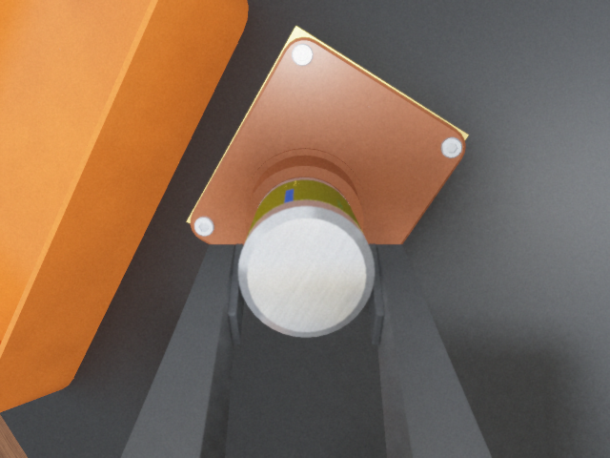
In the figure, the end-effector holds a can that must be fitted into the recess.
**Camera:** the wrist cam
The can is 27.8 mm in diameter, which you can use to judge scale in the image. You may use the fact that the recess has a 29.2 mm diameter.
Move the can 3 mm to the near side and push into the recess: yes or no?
No. That move goes the wrong way. Tilt the can's tail end 6° to the far side, pivoting on its leading end. Move the can 3 mm to the far side. Then push it straight in.

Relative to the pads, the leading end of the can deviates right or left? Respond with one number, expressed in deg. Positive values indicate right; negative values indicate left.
-1

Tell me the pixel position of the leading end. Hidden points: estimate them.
(304, 225)

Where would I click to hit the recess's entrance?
(304, 224)

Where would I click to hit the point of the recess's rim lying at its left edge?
(255, 223)

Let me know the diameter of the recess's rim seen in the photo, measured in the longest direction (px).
98

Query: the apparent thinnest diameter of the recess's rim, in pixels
92

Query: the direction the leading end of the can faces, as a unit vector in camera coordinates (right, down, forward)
[-0.01, -0.22, 0.98]

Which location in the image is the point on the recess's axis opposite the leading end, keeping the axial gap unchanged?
(304, 235)

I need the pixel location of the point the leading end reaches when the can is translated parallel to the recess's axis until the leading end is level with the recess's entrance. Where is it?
(304, 214)
